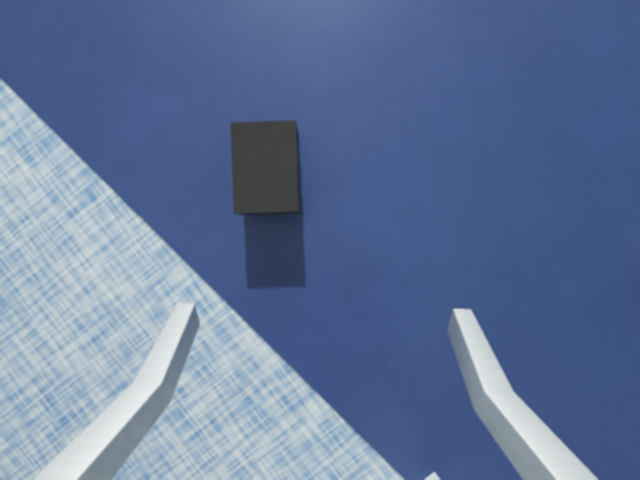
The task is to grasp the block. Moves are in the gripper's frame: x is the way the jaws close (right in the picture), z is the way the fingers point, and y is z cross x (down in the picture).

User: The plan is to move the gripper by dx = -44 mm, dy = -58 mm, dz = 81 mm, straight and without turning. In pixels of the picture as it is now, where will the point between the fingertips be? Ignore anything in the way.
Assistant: [227, 83]

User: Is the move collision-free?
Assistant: Yes

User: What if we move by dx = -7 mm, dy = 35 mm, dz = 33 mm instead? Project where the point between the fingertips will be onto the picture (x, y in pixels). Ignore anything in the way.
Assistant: [308, 312]

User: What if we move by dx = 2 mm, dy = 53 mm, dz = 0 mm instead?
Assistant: [326, 399]

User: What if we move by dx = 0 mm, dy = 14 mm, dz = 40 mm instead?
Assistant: [324, 271]

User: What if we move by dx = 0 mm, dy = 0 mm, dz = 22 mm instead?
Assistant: [324, 274]

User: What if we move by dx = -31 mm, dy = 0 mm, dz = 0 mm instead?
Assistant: [235, 314]
